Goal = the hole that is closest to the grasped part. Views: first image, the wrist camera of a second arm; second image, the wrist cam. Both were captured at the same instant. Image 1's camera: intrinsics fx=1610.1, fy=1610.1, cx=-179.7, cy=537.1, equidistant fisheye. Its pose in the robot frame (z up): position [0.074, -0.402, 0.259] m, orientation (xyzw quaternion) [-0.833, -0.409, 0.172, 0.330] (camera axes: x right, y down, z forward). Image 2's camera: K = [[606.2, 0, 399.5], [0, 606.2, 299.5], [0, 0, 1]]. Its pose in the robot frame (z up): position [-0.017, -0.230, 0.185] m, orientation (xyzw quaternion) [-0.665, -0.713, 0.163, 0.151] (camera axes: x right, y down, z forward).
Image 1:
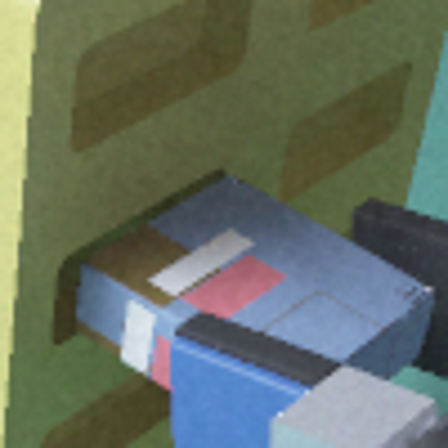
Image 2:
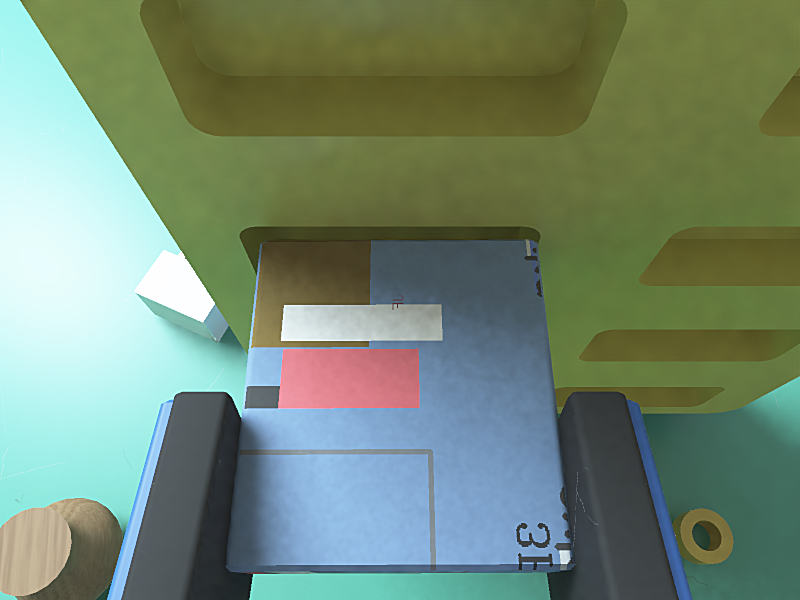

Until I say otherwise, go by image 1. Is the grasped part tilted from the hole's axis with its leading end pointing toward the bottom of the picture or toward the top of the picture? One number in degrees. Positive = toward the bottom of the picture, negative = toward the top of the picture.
0
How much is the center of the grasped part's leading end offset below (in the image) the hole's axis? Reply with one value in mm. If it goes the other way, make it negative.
-1.7
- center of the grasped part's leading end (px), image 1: (153,248)
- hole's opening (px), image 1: (142,253)
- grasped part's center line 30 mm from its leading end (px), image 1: (301,337)
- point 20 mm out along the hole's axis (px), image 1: (238,311)
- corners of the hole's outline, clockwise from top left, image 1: (58,260), (228,162), (213,248), (49,351)
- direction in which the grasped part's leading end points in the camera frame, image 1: [-0.66, -0.54, 0.52]
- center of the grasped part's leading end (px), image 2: (399,262)
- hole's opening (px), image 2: (390,258)
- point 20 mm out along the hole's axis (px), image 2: (389,385)
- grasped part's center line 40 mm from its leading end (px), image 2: (400,552)
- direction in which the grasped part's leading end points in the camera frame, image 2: [0.00, -0.90, 0.43]
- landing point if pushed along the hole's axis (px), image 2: (399,254)
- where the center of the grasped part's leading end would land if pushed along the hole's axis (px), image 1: (147,244)
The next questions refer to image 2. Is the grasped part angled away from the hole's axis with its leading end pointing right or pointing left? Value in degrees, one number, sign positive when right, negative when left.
0
